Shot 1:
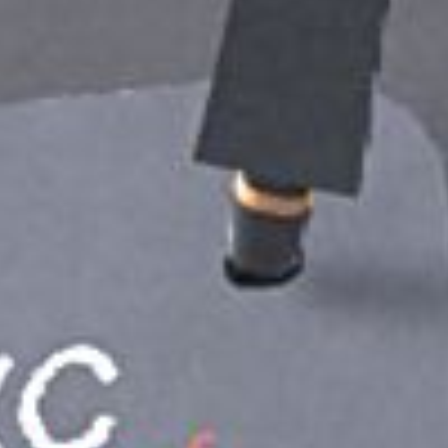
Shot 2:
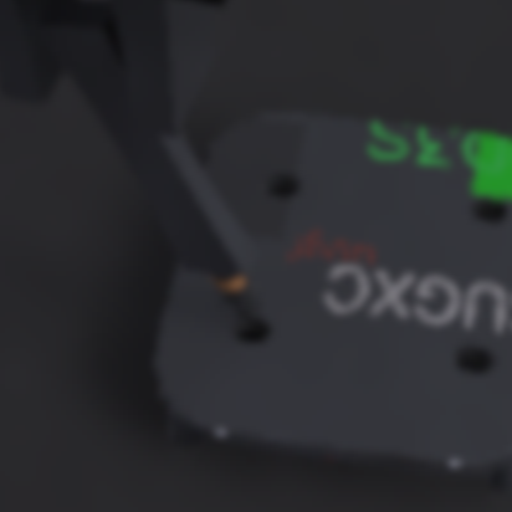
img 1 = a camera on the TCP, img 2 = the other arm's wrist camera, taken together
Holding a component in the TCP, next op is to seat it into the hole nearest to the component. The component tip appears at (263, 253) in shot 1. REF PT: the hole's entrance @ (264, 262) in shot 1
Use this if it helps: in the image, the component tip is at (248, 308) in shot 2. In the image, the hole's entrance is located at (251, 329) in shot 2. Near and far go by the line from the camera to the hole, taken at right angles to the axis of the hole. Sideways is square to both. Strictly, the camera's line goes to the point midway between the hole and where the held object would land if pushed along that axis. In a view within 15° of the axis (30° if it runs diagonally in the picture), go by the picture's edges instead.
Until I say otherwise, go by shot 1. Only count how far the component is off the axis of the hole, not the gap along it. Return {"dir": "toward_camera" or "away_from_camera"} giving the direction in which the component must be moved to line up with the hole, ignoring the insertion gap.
{"dir": "away_from_camera"}
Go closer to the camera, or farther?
Farther.
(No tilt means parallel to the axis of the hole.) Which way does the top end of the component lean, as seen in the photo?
Right
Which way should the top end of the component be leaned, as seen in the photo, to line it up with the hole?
Left
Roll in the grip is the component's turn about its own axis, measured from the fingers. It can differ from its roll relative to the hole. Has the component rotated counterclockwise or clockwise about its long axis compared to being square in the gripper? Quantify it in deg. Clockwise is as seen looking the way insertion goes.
Clockwise, 4°
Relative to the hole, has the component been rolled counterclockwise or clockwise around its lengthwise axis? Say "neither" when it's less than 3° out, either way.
Clockwise
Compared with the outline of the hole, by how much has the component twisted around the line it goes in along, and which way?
Clockwise, 12°.
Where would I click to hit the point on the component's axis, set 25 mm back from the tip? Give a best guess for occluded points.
(306, 29)
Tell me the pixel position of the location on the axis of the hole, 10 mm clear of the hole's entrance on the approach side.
(234, 184)
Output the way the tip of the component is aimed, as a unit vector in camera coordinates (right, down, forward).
[-0.26, 0.59, 0.76]
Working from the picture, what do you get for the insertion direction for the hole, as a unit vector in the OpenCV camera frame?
[0.03, 0.58, 0.81]
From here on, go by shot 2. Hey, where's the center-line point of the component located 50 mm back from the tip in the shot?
(122, 94)
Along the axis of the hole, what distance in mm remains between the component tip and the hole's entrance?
3.4 mm
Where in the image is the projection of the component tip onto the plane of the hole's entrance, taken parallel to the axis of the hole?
(249, 321)
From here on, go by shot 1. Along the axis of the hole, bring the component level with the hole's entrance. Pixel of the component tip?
(272, 278)
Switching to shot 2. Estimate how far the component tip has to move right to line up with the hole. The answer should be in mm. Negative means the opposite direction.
0.2
